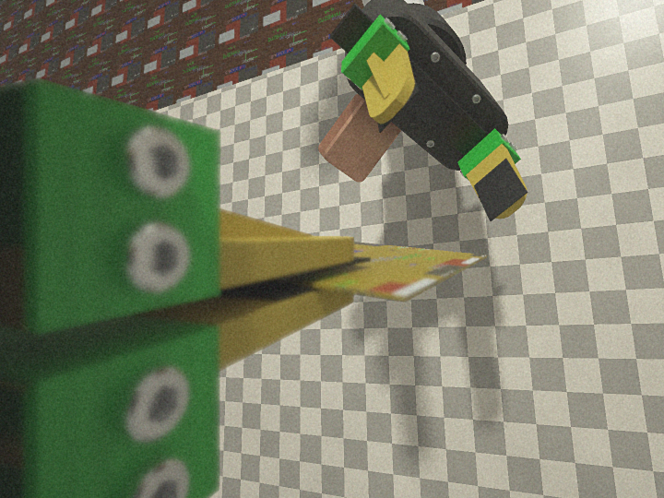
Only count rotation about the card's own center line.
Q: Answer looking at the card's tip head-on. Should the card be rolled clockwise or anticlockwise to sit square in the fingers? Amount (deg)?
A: Clockwise, 4.0°

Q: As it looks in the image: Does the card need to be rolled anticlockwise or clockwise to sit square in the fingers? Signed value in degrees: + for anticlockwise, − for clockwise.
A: 4.0

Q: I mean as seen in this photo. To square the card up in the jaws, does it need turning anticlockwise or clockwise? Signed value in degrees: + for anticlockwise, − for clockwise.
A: 4.0
